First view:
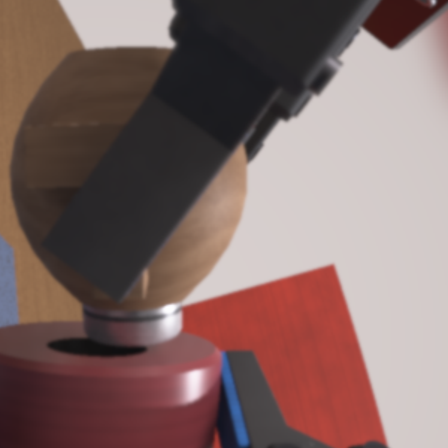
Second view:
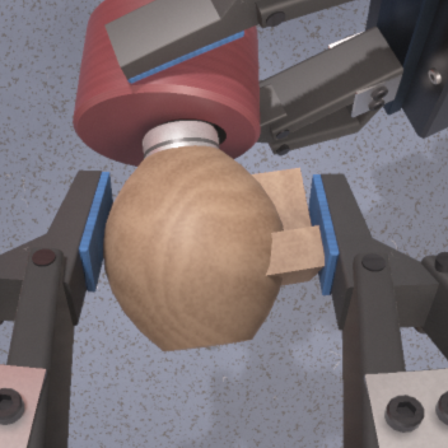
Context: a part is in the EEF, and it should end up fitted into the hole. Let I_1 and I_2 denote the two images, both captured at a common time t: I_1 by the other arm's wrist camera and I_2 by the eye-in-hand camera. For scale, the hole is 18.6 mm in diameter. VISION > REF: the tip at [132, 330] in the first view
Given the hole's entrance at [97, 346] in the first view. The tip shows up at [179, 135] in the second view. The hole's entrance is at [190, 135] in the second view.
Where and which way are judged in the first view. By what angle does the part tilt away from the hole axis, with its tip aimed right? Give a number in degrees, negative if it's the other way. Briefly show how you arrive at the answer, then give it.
Tip at [132, 330]
50 mm back along its center line: [125, 52]
If it were straight, that would be at [144, 59]
The difference has a component of 20.7 px left
At about 5.67 px/mm, that's 20.7 / 5.67 = 3.7 mm
Its back end leans asin(3.7 / 50) = 4° that way, so its tip points right
So: 4
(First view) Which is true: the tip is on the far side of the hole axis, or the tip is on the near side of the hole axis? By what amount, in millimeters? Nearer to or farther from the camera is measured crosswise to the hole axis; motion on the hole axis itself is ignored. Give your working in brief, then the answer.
The first view: tip at [132, 330], hole at [97, 346]
The second view: tip at [179, 135], hole at [190, 135]
Let g be the gap along the axis, d the offset away from the first view's camera, and s the offset to the right in the first view
s ≈ 6.3 mm
In the first view it looks 3.2 mm out along the axis: 0.98 g + 0.19 d - 0.01 s = 3.2
In the second view it looks -2.5 mm across the axis (right is positive): -0.99 d - 0.16 s = -2.5
Solving: g = 3.0 mm, d = 1.5 mm
So: 1.5 mm to the far side
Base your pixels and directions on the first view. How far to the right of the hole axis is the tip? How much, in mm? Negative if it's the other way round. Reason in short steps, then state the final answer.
Tip at [132, 330], hole at [97, 346]
Gap along the axis ≈ 3.0 mm
Pushed straight in, it lands at [131, 346]
Its miss has a component of 34.4 px right
Scale that way ≈ 5.43 px/mm
Offset = 34.4 / 5.43 = 6.3 mm
So: 6.3
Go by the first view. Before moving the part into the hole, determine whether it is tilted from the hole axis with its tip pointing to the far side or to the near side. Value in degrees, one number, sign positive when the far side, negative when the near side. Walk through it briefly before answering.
If it were straight, the part would be seen about 80° from end-on
It's seen about 72° from end-on
Its back end leans 80 - 72 = 8° to the near side, so its tip points to the far side
So: 8
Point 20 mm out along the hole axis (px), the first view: [101, 237]
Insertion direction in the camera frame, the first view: [-0.04, 0.98, 0.18]
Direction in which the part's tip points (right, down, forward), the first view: [0.03, 0.95, 0.32]
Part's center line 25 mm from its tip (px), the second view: [192, 236]
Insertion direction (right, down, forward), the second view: [0.01, -0.92, 0.40]
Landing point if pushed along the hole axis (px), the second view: [180, 124]
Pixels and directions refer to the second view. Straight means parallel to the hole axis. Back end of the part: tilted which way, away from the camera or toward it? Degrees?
Away from the camera, 3°
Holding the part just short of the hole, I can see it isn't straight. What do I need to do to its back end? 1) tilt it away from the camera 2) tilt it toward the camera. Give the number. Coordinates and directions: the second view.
2
